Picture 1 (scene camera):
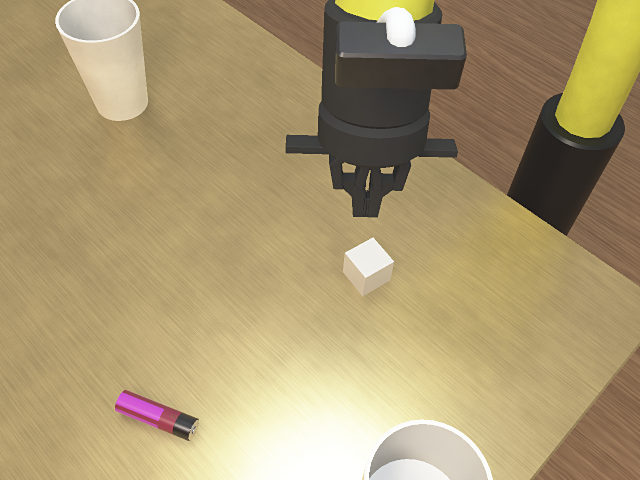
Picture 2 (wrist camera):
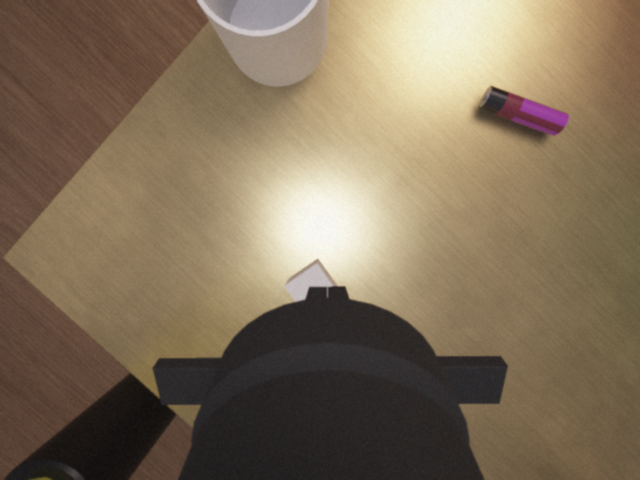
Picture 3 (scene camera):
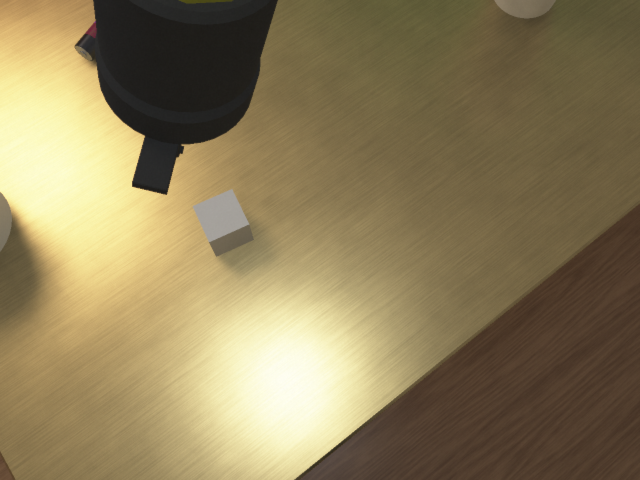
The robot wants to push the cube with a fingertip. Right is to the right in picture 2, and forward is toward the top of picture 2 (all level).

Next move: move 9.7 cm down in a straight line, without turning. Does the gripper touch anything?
Yes
